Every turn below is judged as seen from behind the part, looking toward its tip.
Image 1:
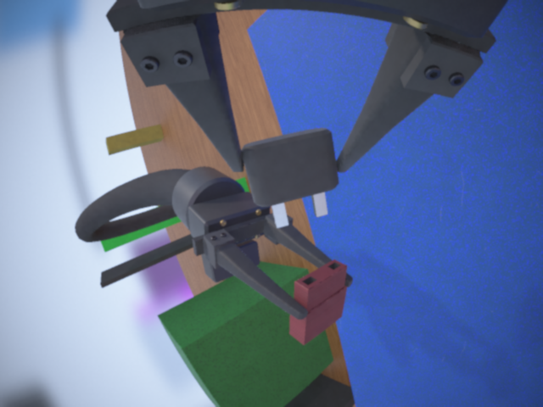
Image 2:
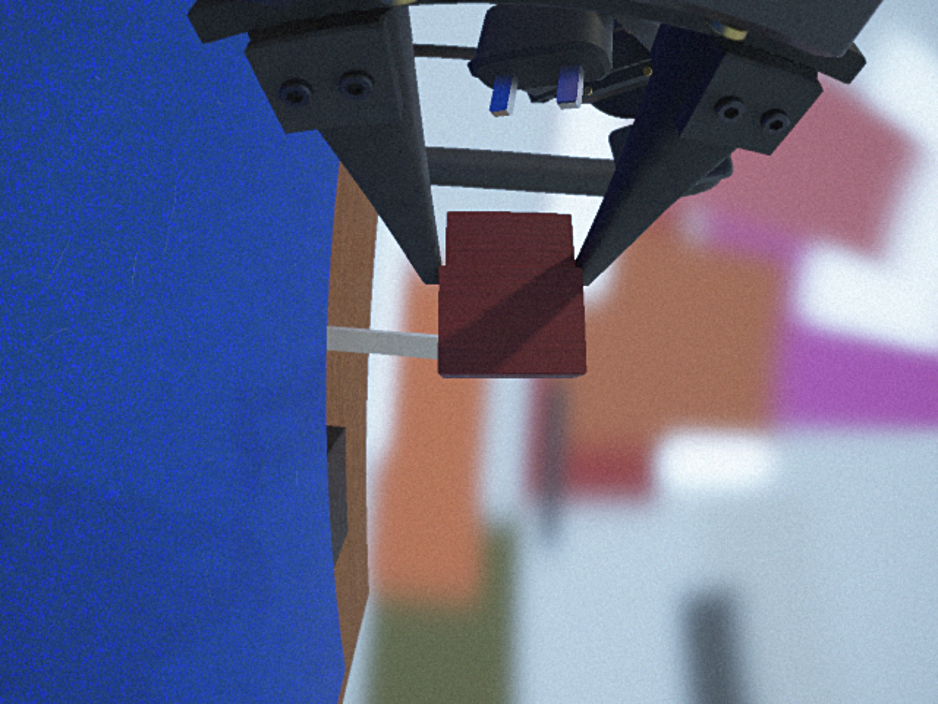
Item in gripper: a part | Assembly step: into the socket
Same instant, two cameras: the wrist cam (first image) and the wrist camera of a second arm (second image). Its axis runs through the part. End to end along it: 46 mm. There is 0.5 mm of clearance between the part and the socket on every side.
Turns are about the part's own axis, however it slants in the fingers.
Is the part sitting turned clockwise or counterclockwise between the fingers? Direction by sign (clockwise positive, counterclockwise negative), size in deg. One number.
-9
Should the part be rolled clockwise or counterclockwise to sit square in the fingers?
clockwise
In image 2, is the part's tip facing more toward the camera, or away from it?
toward
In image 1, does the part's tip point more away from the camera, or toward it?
away
